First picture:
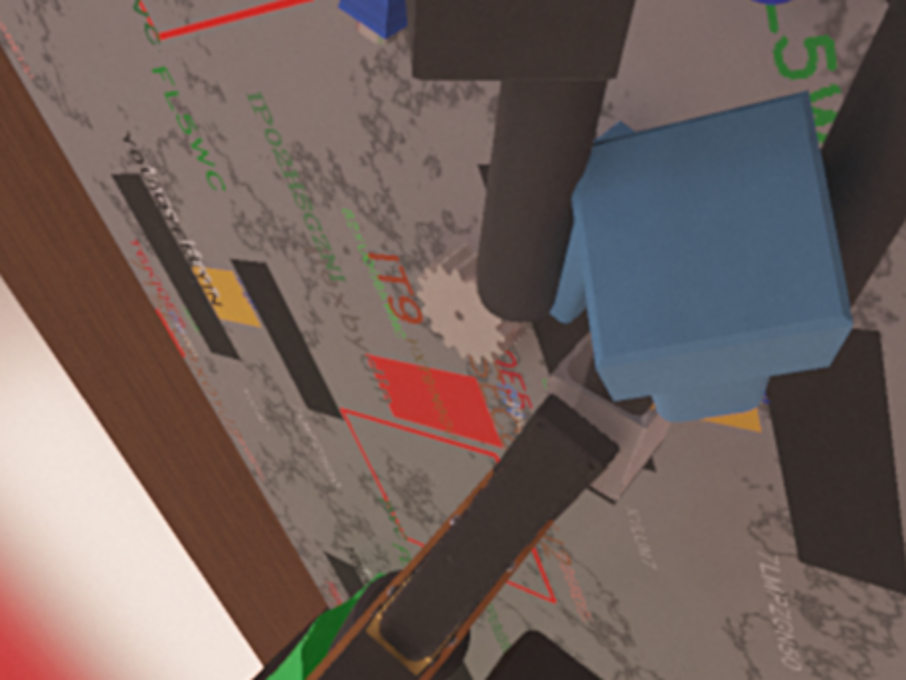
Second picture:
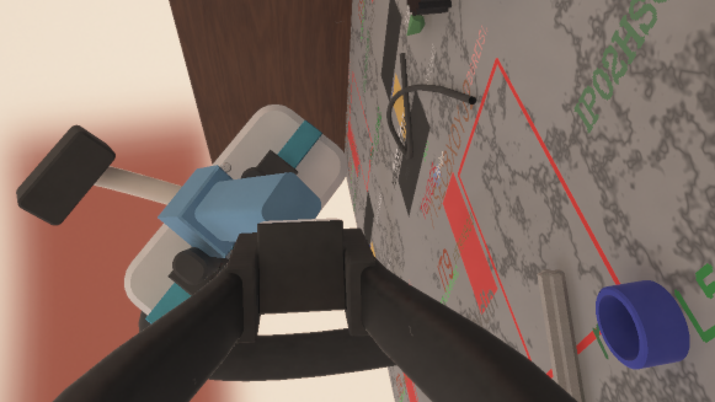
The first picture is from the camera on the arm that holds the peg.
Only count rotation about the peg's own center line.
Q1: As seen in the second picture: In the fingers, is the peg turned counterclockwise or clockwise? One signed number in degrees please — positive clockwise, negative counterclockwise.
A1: 5
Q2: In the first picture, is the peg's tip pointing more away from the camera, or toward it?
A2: Away
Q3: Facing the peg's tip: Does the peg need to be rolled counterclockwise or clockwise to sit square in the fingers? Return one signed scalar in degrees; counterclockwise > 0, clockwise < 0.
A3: 5
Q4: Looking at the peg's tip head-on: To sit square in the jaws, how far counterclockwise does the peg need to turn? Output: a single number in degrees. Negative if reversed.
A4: 5
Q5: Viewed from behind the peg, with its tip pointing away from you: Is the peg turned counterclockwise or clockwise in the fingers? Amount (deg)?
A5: Counterclockwise, 5°
